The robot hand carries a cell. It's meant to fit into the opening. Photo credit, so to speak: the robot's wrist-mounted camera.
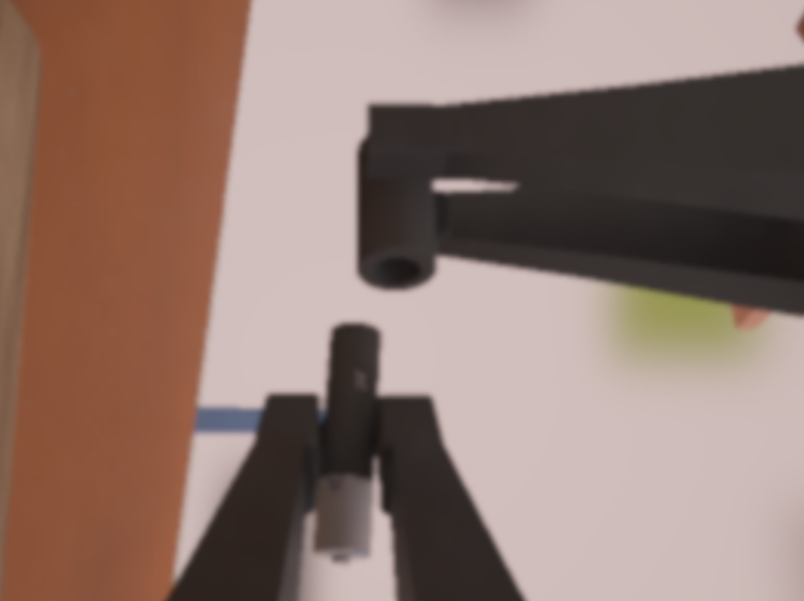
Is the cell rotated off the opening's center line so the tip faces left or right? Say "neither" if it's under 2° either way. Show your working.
Tip at (355, 331)
30 mm back along its center line: (346, 478)
If it were straight, that would be at (354, 476)
The difference has a component of 8.4 px left
At about 5.44 px/mm, that's 8.4 / 5.44 = 1.5 mm
Its back end leans asin(1.5 / 30) = 3° that way, so its tip points right
Answer: right

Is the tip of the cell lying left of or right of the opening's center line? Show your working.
Tip at (355, 331), opening at (396, 271)
Gap along the axis ≈ 18.6 mm
Pushed straight in, it lands at (356, 253)
Its miss has a component of 39.7 px left
Scale that way ≈ 4.64 px/mm
Offset = 39.7 / 4.64 = 8.6 mm
Answer: left

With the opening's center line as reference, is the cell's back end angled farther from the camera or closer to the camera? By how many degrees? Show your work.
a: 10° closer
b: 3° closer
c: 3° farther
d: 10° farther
Tip at (355, 331)
30 mm back along its center line: (346, 478)
If it were straight, that would be at (354, 476)
The difference has a component of 2.2 px farther from the camera
At about 1.56 px/mm, that's 2.2 / 1.56 = 1.4 mm
Its back end leans asin(1.4 / 30) = 3° that way, so its tip points closer to the camera
Answer: c

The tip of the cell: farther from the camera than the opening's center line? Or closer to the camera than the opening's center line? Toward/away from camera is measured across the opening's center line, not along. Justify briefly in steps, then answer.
Tip at (355, 331), opening at (396, 271)
Gap along the axis ≈ 18.6 mm
Pushed straight in, it lands at (356, 253)
Its miss has a component of 18.0 px closer to the camera
Scale that way ≈ 2.56 px/mm
Offset = 18.0 / 2.56 = 7.0 mm
Answer: closer

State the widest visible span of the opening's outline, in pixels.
51 px

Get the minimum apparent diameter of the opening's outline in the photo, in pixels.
27 px

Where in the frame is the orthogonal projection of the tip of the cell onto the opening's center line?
(397, 347)
